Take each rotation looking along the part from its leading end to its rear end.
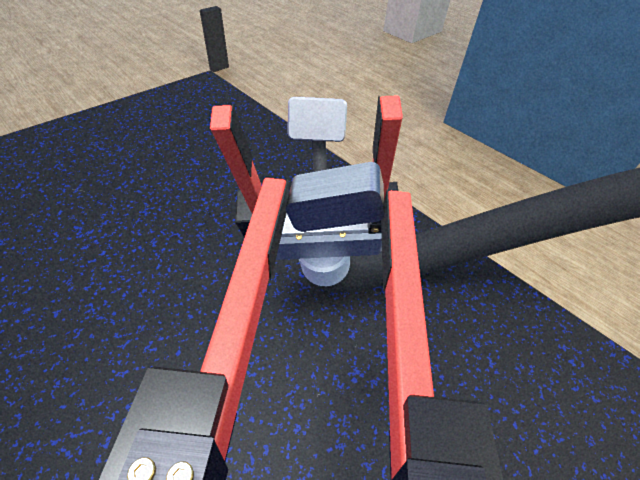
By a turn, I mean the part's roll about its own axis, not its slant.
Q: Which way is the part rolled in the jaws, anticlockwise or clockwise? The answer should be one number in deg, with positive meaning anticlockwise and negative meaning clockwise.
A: -19
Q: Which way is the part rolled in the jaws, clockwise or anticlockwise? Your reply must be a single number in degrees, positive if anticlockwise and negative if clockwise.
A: -19
